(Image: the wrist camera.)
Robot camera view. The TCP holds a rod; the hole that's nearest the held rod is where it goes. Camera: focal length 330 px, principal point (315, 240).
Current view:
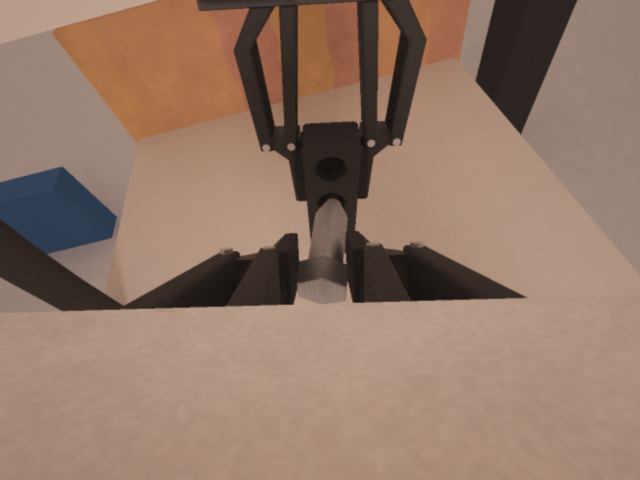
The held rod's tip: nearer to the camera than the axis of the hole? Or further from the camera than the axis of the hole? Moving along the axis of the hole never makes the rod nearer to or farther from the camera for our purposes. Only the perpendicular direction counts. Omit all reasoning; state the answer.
nearer

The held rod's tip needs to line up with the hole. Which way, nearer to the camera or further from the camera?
further

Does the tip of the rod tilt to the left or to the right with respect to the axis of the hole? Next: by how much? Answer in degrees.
right, 8°

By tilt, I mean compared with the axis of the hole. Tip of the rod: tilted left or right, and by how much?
Right by 8°
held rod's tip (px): (333, 203)
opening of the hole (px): (331, 170)
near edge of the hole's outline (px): (330, 158)
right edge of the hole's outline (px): (347, 169)
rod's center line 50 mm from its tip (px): (322, 284)
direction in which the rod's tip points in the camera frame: [0.13, -0.80, 0.59]
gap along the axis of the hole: 31 mm
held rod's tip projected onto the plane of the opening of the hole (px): (331, 166)
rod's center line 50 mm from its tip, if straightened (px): (337, 284)
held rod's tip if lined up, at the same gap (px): (333, 208)
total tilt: 8°
